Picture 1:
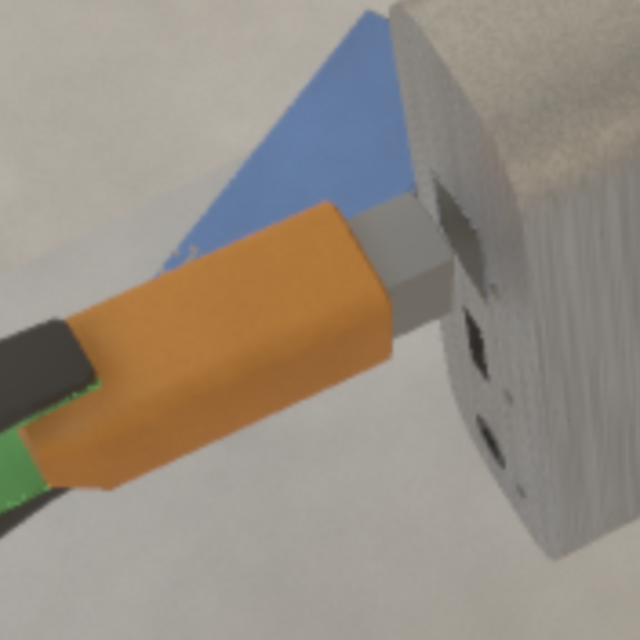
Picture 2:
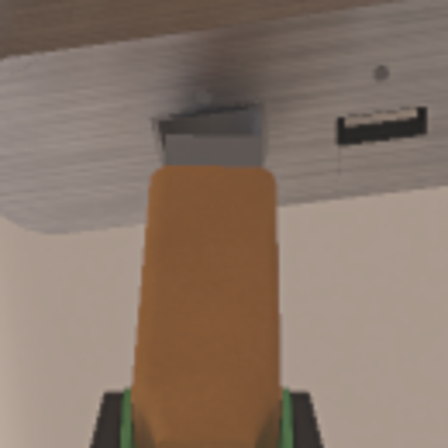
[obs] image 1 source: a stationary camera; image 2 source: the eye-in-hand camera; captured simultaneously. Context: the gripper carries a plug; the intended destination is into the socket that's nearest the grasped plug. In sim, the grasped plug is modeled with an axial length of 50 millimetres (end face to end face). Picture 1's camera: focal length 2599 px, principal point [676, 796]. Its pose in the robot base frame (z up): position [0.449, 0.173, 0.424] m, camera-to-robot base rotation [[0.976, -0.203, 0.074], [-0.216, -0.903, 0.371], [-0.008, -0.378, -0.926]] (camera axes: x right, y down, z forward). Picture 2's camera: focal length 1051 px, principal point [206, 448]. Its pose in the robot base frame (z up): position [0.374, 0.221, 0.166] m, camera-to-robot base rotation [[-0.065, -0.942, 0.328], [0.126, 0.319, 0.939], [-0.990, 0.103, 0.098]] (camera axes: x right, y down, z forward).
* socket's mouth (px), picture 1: [460, 236]
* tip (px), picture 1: [432, 247]
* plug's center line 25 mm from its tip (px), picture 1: [233, 338]
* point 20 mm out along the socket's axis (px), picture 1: [303, 313]
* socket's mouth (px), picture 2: [213, 148]
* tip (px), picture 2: [214, 166]
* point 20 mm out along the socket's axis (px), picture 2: [217, 248]
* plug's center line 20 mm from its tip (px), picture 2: [211, 269]
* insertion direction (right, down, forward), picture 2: [-0.02, -0.80, 0.60]
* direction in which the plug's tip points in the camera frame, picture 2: [0.02, -0.80, 0.60]
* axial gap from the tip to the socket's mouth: 3.4 mm
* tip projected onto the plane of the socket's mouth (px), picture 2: [213, 150]
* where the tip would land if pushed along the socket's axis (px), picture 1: [459, 234]

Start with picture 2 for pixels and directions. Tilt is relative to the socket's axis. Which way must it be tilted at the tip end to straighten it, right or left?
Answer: left

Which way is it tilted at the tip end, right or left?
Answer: right

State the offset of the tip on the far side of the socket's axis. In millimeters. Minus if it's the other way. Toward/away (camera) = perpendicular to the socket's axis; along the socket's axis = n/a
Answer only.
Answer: +0.3

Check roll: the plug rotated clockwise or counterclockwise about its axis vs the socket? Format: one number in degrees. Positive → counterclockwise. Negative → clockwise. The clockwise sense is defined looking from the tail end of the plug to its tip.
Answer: -8.1

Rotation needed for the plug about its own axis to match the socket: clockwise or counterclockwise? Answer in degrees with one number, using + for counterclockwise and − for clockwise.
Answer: +8.1
